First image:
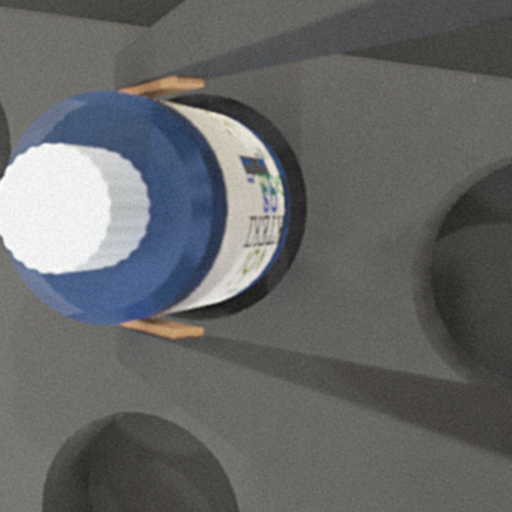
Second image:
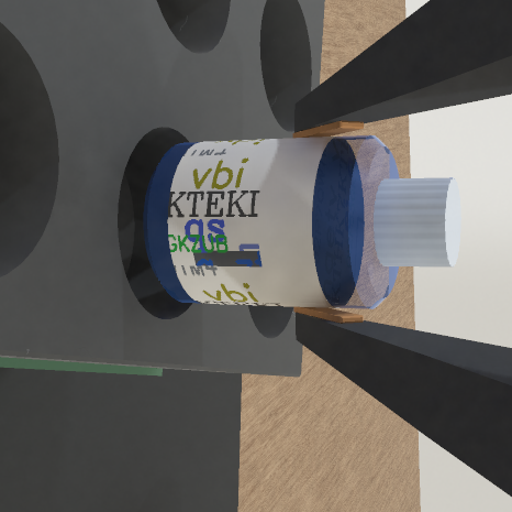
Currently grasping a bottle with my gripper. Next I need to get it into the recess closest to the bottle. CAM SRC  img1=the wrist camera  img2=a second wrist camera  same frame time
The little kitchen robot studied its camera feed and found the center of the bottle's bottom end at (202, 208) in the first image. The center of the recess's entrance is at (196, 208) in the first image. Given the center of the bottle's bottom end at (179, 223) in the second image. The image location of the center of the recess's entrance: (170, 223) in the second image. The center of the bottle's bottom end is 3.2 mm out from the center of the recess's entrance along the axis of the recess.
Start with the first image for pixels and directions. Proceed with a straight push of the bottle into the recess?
Yes. It's lined up and straight, so push it straight in.
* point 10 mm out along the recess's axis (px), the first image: (174, 208)
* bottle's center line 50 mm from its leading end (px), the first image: (62, 208)
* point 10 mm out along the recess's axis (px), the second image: (216, 223)
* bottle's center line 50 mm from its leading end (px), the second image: (437, 222)
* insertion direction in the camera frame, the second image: [-0.94, -0.02, 0.35]
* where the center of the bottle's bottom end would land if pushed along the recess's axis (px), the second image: (164, 223)
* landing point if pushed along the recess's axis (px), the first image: (208, 208)
